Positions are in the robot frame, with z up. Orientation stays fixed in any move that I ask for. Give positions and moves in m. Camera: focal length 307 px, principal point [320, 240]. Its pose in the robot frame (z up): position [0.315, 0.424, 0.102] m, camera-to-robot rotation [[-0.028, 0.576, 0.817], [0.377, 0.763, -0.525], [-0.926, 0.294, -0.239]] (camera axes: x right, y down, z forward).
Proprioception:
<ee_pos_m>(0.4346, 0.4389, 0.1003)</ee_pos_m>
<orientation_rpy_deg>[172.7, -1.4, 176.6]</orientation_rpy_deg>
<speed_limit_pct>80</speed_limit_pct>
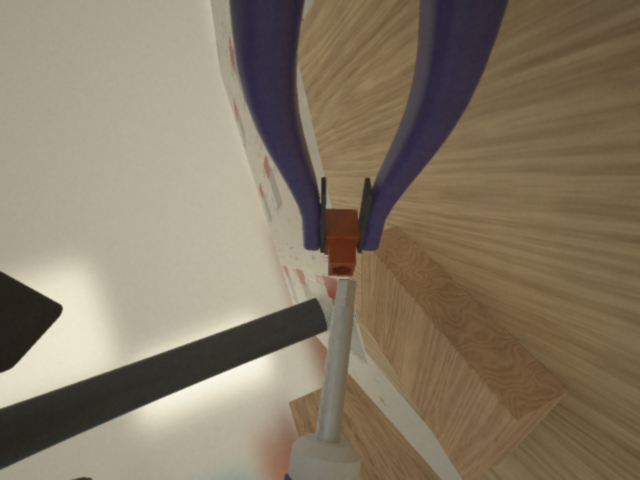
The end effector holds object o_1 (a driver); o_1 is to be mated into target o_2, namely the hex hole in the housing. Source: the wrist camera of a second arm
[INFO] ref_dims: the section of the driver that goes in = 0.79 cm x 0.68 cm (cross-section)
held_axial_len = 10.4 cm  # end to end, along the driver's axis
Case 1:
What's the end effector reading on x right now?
0.4346 m
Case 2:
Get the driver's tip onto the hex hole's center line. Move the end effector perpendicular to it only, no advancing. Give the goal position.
(0.4334, 0.4382, 0.1022)
